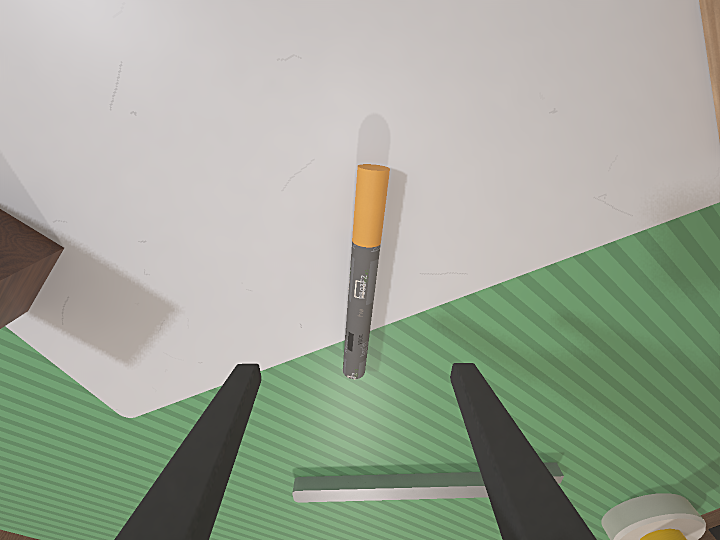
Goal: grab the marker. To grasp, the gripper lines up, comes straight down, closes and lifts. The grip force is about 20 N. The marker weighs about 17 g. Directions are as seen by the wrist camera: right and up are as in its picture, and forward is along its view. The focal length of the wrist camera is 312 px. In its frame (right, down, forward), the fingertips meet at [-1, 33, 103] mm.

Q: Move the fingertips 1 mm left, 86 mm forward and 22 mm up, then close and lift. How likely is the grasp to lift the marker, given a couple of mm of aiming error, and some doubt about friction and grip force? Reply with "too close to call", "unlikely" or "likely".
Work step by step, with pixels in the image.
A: Open fingertips: [304, 288] and [408, 288]
Their height above the table: 8 mm
Way in: clear.
The fingers overlap it by 8 mm from their tips.
Width at the pads: 15 mm
Once gripped, the pads press on it about 5° from head-on.
Weight: about 17 g
Center of mass: [362, 286], 2 mm horizontally from the middle of where it's gripped
The pads can hold that.
Answer: likely

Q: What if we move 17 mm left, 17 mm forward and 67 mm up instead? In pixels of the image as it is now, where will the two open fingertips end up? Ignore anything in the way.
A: [228, 182] and [393, 183]

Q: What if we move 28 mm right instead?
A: [344, 371] and [535, 371]

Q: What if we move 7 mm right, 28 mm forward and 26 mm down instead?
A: [299, 410] and [449, 410]

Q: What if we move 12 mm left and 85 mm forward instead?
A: [285, 325] and [389, 325]

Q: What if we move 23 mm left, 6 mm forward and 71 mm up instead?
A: [200, 162] and [381, 163]

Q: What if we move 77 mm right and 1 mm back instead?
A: [497, 372] and [688, 372]

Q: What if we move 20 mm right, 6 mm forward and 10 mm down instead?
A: [323, 394] and [503, 393]

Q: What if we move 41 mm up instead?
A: [260, 245] and [451, 245]
